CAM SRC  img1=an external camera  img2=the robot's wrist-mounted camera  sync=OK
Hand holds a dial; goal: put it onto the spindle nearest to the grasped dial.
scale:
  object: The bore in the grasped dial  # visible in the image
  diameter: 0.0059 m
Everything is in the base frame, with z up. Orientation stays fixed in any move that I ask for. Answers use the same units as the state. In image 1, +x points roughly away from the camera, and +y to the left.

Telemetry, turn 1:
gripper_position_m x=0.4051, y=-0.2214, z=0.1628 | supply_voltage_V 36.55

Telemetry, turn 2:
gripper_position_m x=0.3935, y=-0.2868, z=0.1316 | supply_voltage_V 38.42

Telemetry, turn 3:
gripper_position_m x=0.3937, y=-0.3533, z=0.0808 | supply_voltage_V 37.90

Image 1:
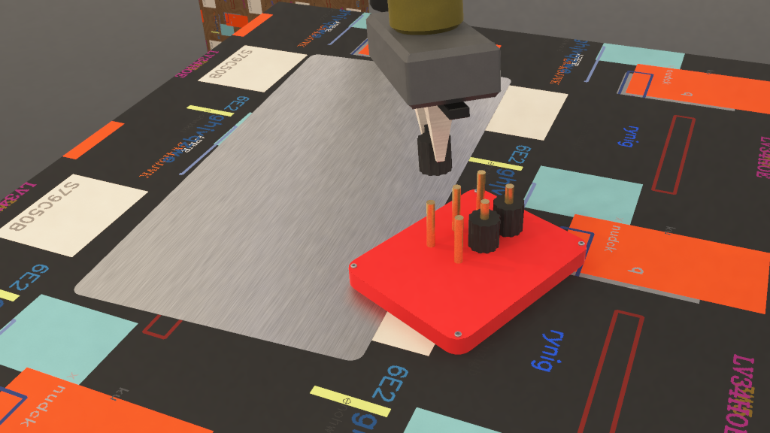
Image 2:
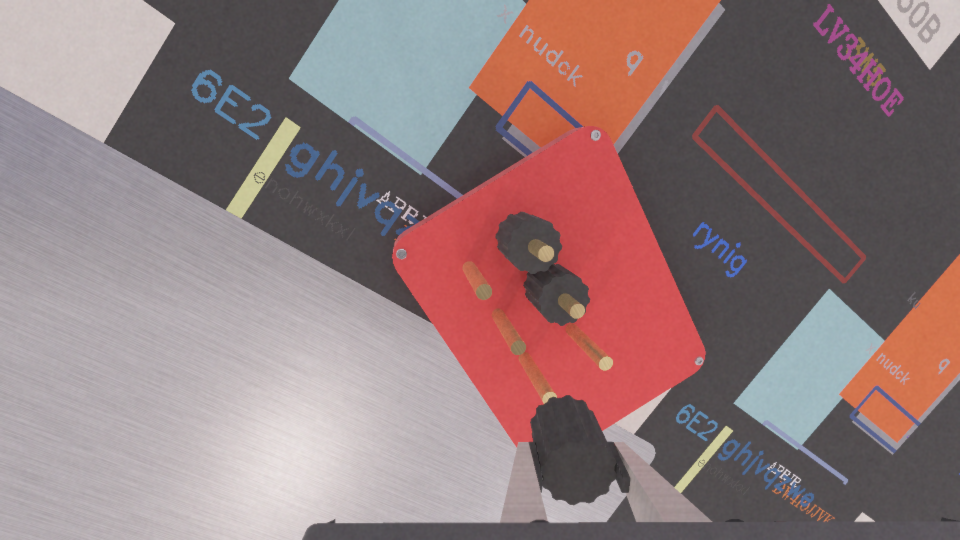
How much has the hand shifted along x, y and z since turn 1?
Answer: x=-0.0114, y=-0.1319, z=-0.0820
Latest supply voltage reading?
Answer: 37.90 V
